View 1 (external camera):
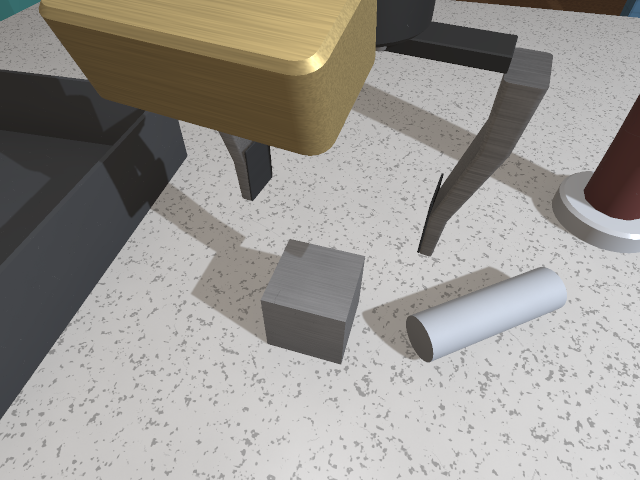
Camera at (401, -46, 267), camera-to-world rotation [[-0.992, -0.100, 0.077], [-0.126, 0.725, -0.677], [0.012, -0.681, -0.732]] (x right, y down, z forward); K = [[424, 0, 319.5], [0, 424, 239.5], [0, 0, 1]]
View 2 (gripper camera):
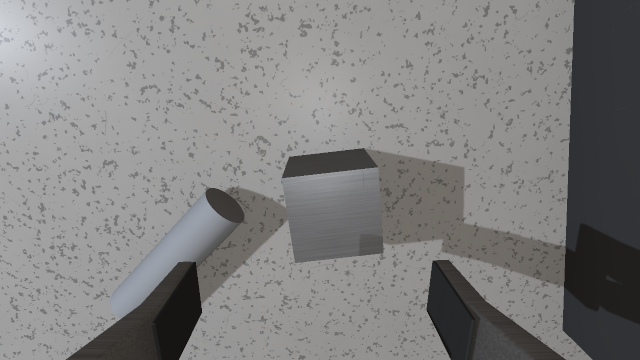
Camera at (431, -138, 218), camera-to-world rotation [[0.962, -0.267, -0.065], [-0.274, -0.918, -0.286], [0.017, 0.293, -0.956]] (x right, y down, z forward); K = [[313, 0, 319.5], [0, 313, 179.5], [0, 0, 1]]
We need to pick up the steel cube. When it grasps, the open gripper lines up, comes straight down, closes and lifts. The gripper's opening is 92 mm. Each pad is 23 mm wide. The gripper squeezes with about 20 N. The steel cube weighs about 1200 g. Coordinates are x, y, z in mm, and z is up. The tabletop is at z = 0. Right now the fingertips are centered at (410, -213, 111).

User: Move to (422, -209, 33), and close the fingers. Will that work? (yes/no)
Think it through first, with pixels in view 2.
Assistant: Open fingertips: (258, 200) and (403, 199)
Their height above the table: 33 mm
Way in: clear.
The fingers overlap it by 21 mm from their tips.
Width at the pads: 56 mm
Once gripped, the pads press on it about 5° from head-on.
Weight: about 1200 g
Center of mass: (332, 200), 3 mm horizontally from the middle of where it's gripped
The pads can hold that.
Answer: yes

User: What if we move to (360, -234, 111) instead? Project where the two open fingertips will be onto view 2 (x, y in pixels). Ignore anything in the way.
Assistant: (110, 356) and (325, 354)

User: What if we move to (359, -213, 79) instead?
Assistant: (128, 272) and (310, 271)
